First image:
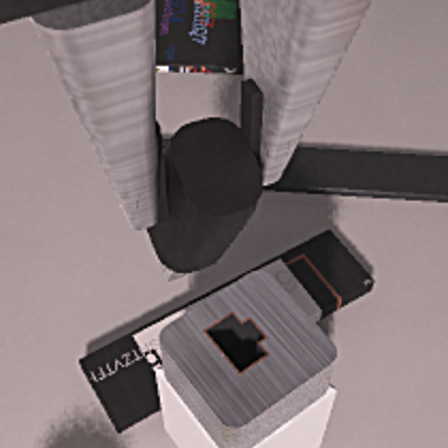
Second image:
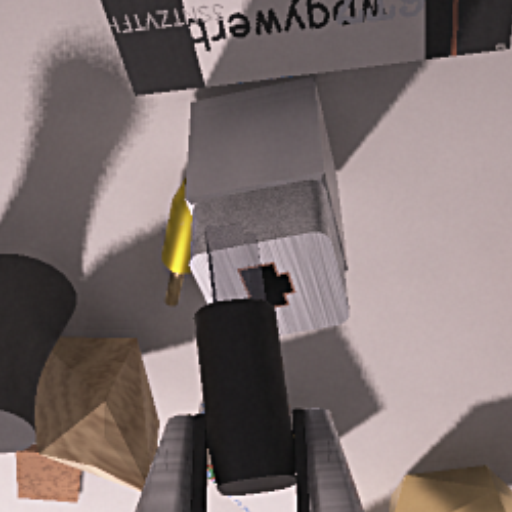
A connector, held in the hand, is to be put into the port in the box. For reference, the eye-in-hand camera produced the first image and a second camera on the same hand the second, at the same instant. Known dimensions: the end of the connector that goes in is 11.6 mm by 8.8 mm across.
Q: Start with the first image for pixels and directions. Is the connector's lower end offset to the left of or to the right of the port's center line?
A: Left
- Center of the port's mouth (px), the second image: (264, 287)

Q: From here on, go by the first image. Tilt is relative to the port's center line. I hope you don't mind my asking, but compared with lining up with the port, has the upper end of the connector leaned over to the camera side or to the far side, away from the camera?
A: Camera side
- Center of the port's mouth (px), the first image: (236, 342)
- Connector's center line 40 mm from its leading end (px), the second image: (253, 456)

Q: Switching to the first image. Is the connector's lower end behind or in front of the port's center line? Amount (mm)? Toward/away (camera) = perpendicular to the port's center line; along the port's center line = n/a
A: Behind, 17.2 mm

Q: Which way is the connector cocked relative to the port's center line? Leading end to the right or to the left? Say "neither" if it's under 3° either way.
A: Left

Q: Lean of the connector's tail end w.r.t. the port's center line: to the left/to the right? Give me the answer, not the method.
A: Right
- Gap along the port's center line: 9.1 mm
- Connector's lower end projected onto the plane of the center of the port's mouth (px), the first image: (173, 276)
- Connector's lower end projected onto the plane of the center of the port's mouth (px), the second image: (226, 208)
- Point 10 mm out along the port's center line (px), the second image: (265, 322)

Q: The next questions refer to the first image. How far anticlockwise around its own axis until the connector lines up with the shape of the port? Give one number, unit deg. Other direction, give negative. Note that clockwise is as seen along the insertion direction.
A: 12

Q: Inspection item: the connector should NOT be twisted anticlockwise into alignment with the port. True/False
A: False
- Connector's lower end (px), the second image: (226, 241)
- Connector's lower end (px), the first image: (171, 252)

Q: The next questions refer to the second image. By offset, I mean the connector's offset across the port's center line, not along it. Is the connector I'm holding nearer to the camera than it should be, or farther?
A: It's nearer than it should be.

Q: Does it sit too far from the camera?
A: No.
